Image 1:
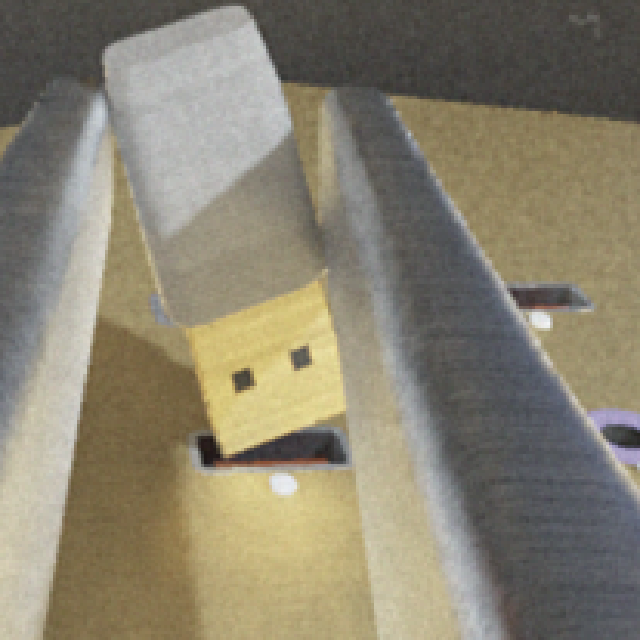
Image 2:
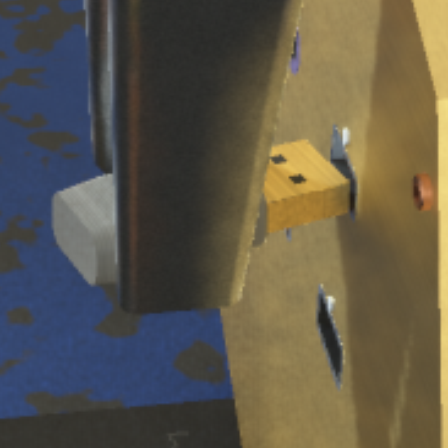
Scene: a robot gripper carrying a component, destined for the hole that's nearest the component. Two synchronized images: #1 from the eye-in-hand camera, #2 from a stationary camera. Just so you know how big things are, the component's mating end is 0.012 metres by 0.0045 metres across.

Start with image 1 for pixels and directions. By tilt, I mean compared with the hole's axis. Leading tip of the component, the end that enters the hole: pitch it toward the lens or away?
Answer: Toward the lens
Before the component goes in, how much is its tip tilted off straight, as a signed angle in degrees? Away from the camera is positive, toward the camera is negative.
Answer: +3°
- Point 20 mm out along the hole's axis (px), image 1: (272, 211)
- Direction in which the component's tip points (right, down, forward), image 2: [0.86, -0.16, 0.48]
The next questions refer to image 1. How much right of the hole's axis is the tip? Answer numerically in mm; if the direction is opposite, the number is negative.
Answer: 1.1
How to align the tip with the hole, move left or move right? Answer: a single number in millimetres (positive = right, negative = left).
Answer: -1.1
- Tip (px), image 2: (327, 175)
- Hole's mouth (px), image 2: (344, 172)
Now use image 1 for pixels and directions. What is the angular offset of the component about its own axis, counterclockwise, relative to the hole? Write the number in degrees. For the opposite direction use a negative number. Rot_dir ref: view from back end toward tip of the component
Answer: 4
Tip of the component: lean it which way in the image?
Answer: Left
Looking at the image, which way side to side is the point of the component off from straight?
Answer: Right
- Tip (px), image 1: (283, 420)
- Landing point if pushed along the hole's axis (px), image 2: (341, 174)
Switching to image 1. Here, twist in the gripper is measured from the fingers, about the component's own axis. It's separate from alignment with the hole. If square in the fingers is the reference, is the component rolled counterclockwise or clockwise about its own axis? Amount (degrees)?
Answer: Counterclockwise, 13°
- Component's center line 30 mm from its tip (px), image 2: (107, 230)
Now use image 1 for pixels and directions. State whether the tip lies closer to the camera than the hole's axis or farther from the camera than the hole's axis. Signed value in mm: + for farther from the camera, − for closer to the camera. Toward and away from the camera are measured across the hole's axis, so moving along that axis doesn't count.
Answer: 1.4
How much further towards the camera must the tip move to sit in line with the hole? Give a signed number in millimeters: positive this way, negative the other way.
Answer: 1.4
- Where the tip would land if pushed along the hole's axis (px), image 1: (283, 441)
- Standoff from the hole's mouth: 1.8 mm
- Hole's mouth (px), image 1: (270, 449)
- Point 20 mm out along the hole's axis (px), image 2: (186, 183)
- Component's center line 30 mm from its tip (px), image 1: (190, 84)
